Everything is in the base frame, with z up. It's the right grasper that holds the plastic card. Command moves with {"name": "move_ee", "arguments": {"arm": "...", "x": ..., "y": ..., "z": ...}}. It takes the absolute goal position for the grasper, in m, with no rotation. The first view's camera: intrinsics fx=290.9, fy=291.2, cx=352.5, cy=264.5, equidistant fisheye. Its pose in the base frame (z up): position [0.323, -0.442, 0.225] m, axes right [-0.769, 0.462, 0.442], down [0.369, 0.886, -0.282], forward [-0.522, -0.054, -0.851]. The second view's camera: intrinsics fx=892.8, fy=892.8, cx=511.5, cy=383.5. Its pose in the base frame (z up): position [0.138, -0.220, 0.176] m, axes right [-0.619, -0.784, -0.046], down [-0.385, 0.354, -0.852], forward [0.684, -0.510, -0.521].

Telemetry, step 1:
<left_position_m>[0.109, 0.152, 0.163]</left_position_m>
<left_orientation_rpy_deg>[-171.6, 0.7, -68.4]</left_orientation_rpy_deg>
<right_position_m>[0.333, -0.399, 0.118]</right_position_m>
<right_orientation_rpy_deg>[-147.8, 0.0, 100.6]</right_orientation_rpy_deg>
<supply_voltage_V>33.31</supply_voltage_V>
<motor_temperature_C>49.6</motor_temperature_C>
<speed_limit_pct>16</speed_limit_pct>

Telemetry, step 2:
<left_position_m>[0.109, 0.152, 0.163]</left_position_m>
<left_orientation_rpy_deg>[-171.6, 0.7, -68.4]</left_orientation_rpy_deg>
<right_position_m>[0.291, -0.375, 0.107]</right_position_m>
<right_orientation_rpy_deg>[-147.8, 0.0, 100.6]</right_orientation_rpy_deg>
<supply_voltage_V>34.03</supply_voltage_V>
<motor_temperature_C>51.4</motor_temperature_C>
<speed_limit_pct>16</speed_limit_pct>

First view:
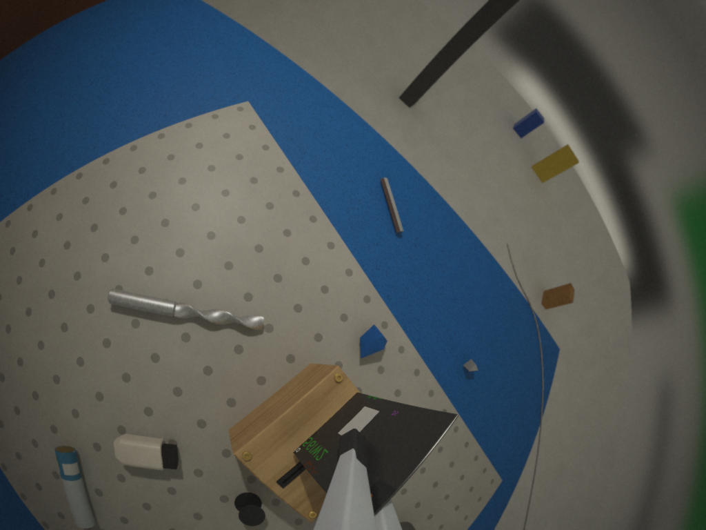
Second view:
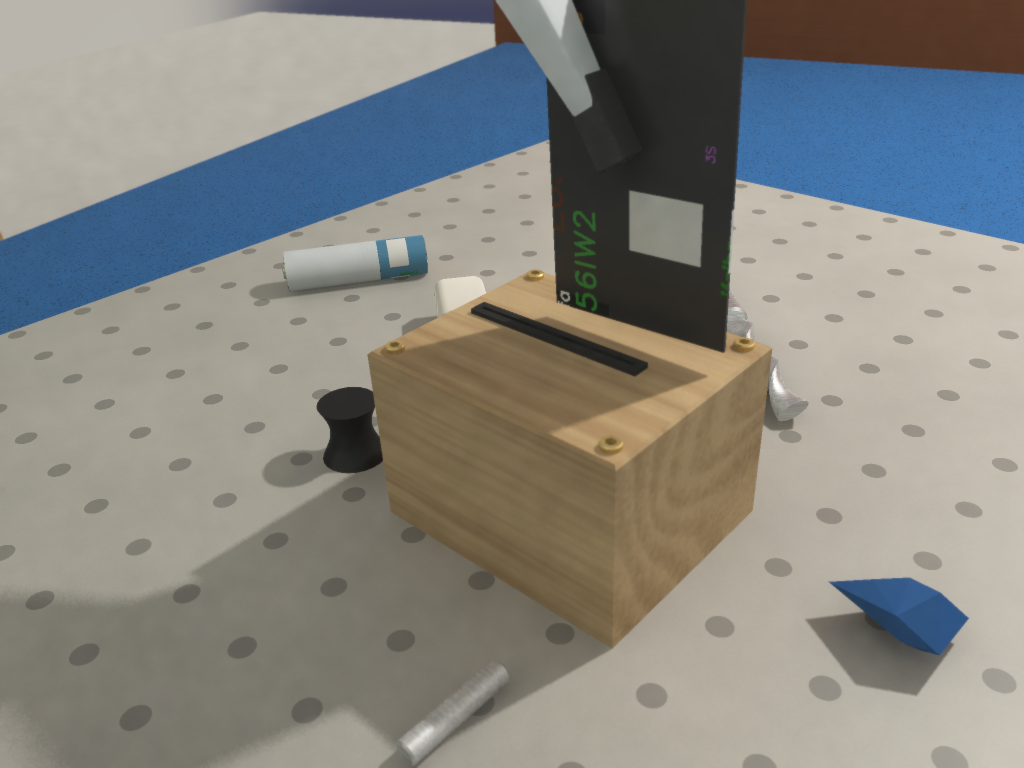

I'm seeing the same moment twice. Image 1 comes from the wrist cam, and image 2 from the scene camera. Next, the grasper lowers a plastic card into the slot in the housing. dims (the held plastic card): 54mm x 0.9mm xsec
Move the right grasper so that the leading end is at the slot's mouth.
{"name": "move_ee", "arguments": {"arm": "right", "x": 0.307, "y": -0.360, "z": 0.104}}
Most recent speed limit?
16%
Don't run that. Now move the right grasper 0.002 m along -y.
{"name": "move_ee", "arguments": {"arm": "right", "x": 0.291, "y": -0.377, "z": 0.107}}
